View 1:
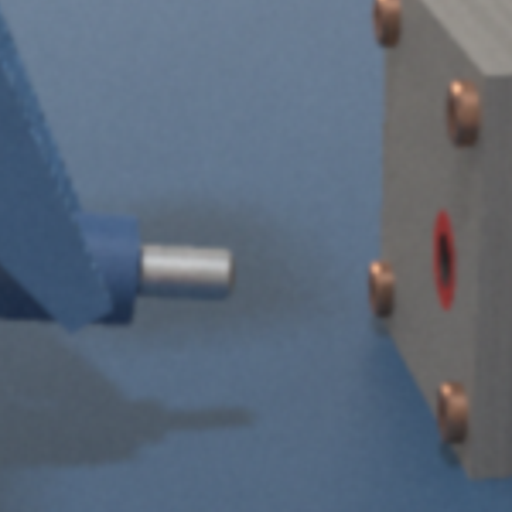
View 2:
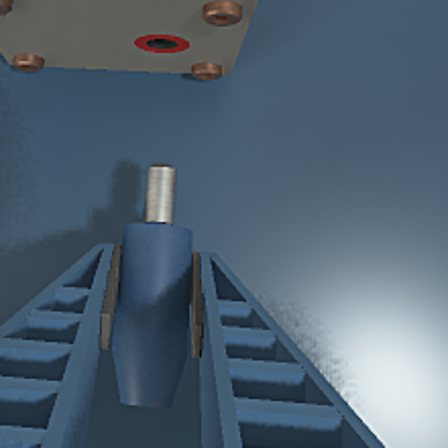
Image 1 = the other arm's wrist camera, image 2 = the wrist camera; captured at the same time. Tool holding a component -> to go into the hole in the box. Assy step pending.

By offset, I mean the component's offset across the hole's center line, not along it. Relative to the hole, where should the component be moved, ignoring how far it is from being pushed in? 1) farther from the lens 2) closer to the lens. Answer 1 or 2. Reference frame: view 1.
1

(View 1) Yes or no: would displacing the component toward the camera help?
No

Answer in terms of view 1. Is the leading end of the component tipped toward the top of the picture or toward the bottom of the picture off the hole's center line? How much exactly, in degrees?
7° down

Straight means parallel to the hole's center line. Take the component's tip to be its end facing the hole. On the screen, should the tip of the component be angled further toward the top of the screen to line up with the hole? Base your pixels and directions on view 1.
Yes

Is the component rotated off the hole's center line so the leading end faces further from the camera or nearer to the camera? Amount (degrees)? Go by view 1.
1° further
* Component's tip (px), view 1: [232, 276]
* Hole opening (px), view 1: [444, 260]
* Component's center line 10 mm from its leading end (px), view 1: [141, 271]
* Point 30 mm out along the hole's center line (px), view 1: [172, 278]
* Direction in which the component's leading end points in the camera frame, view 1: [1.00, 0.04, 0.09]
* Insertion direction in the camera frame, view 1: [1.00, -0.07, 0.06]
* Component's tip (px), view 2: [162, 166]
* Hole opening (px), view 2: [162, 43]
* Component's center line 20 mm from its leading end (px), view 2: [154, 286]
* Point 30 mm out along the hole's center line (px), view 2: [154, 203]
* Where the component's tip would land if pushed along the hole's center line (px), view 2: [167, 43]
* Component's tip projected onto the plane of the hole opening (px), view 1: [446, 261]
